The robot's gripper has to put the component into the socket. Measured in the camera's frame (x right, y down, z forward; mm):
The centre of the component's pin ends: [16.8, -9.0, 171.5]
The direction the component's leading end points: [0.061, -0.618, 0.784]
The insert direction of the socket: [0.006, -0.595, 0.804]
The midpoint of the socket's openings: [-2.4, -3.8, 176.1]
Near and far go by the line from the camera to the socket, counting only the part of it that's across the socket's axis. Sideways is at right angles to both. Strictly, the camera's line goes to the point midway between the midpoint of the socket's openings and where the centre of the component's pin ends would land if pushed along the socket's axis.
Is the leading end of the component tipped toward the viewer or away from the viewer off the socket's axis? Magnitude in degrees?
toward, 2°
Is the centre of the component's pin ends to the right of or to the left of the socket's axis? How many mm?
right, 20 mm
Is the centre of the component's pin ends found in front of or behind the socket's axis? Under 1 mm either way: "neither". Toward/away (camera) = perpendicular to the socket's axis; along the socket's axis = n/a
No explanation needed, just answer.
in front
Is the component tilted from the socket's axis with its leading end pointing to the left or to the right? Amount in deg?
right, 3°
